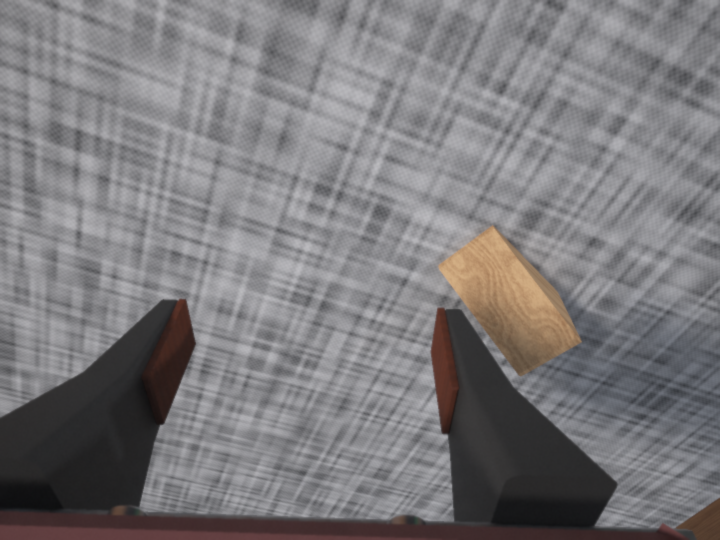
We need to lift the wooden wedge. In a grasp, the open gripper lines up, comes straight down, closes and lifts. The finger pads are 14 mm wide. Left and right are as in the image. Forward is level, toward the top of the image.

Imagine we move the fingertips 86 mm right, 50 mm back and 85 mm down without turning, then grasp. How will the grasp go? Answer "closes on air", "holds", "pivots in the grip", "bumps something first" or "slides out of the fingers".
closes on air

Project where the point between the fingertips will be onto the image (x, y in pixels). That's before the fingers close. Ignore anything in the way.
(540, 282)

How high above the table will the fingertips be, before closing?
25 mm

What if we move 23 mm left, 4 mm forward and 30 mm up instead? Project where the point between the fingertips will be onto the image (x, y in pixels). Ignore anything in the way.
(169, 418)

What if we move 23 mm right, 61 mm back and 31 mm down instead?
(396, 395)
